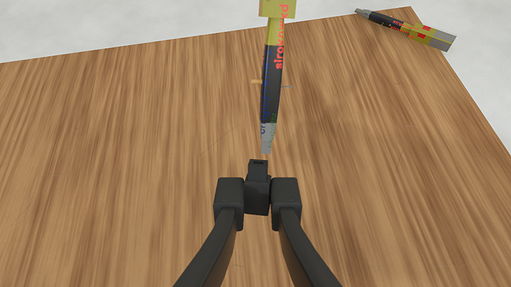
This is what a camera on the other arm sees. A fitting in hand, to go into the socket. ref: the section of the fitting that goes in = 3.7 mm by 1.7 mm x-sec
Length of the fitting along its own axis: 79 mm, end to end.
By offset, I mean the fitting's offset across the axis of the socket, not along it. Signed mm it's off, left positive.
-3 mm
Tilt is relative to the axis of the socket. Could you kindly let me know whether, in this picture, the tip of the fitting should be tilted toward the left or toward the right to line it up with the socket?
The tip should be tilted toward the right.
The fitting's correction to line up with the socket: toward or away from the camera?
Away
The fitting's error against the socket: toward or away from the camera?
Toward
